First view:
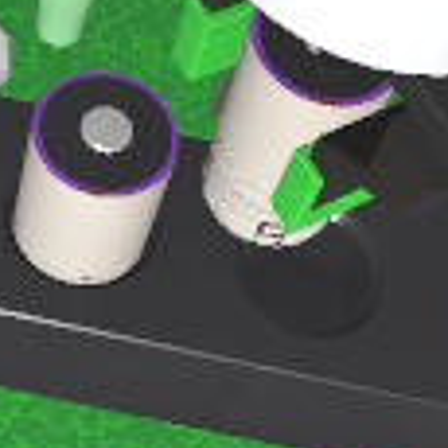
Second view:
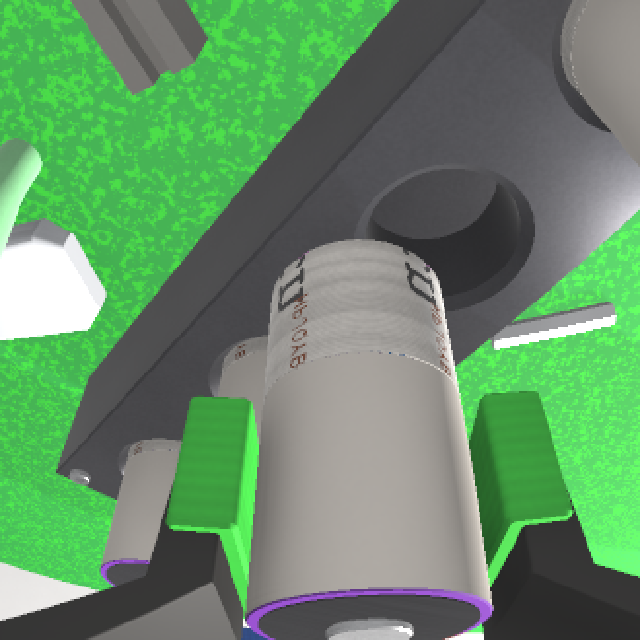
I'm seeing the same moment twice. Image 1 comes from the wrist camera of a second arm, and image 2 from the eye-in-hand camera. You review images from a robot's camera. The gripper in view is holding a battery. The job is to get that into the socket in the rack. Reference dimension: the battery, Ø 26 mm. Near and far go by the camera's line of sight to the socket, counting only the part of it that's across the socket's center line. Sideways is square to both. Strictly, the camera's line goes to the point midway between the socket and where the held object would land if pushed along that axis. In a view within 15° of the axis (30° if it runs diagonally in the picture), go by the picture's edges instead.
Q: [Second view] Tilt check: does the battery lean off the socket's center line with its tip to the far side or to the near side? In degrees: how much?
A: 3° to the near side
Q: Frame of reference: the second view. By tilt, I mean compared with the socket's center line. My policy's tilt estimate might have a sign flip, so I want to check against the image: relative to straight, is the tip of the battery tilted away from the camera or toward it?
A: The tip is tilted toward the camera.
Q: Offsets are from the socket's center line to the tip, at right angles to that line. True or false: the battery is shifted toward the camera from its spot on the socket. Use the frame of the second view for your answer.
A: False
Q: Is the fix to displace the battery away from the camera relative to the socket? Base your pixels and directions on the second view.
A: No
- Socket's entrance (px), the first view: (311, 266)
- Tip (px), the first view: (268, 186)
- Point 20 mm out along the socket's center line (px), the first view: (340, 216)
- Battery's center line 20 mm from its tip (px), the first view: (290, 132)
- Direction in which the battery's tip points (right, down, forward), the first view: [0.01, 0.43, 0.90]
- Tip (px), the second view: (356, 302)
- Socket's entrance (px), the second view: (445, 244)
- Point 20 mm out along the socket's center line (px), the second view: (466, 330)
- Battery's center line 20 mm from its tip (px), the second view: (361, 408)
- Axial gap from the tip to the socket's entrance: 9.8 mm
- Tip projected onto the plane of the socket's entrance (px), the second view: (354, 263)
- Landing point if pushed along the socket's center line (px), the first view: (256, 211)
